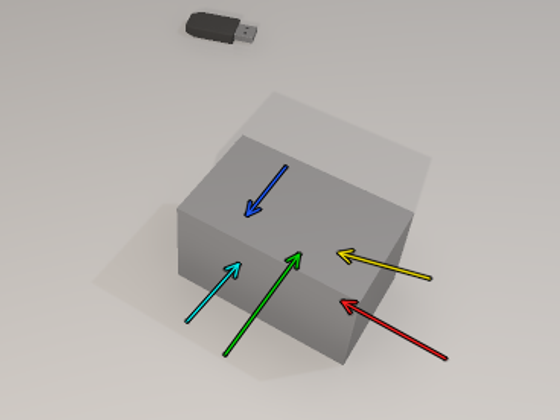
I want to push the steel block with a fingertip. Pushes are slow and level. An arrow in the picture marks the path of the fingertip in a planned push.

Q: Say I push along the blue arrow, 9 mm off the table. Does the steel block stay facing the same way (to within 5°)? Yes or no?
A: No
